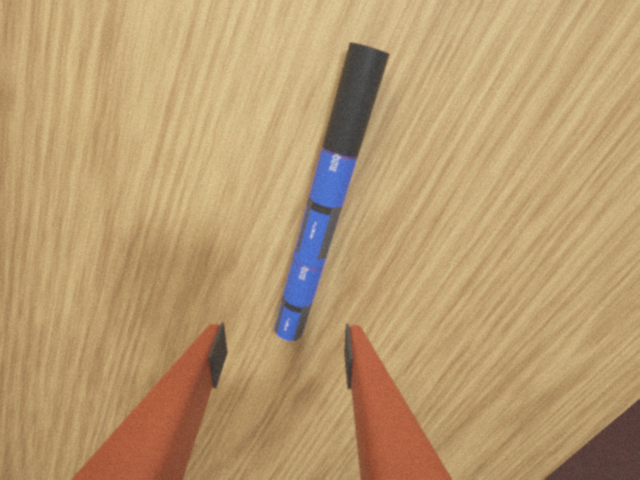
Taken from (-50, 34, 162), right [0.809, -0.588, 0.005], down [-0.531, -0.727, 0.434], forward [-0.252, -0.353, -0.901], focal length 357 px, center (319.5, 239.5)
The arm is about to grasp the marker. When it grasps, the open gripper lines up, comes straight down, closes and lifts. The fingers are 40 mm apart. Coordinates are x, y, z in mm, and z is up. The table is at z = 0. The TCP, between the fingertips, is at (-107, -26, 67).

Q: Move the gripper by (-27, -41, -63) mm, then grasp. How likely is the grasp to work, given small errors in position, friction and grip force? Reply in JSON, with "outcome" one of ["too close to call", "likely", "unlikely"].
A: {"outcome": "too close to call"}

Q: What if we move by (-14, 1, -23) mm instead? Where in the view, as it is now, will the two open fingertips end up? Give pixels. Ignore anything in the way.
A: (212, 313) and (311, 314)

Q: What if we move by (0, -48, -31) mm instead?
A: (311, 356) and (397, 357)

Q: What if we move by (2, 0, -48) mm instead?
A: (254, 263) and (342, 264)

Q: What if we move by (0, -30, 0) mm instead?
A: (281, 389) and (390, 389)
